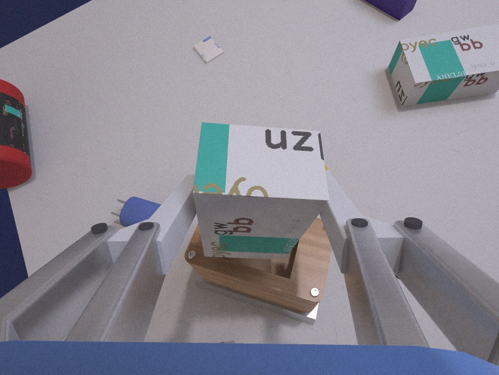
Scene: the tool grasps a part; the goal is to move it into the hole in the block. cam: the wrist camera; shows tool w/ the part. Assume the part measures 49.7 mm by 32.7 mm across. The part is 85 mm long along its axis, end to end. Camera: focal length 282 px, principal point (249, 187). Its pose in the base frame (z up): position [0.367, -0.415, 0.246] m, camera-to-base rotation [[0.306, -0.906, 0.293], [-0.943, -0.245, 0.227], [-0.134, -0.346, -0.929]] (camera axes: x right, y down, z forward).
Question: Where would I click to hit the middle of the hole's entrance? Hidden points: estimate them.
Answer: (255, 237)
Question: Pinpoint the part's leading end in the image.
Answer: (245, 233)
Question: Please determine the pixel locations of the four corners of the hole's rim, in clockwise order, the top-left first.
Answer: (227, 203), (303, 222), (289, 278), (206, 253)
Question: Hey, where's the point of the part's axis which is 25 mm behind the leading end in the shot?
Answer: (248, 218)
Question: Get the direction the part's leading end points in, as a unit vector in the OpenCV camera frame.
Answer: [-0.09, 0.48, 0.87]
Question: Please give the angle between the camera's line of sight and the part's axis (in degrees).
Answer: 20
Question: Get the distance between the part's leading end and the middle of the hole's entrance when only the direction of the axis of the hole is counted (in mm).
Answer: 13.2
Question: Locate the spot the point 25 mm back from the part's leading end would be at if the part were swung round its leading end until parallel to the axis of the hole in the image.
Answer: (241, 216)
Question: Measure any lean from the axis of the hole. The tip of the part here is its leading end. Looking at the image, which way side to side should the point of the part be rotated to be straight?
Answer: Right
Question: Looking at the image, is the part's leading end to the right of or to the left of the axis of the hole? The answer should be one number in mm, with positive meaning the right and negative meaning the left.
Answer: -6.5
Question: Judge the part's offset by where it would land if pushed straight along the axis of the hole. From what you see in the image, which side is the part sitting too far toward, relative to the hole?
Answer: The left
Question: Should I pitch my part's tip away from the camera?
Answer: No.
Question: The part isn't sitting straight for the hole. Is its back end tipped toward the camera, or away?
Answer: Toward
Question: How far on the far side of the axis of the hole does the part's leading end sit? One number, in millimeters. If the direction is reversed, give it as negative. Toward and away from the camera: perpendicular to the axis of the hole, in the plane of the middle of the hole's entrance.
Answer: -0.5
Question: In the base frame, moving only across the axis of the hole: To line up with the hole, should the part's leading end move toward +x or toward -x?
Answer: +x
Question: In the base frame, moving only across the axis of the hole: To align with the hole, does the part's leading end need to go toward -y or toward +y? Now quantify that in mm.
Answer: 5.4 mm -y
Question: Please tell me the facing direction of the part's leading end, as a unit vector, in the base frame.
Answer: [-0.21, 0.17, -0.96]
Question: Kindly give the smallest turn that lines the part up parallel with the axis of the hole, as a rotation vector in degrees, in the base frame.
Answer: [-10, -1, 2]
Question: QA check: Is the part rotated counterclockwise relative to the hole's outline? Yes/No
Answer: Yes
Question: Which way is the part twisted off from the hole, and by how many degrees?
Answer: Counterclockwise, 17°
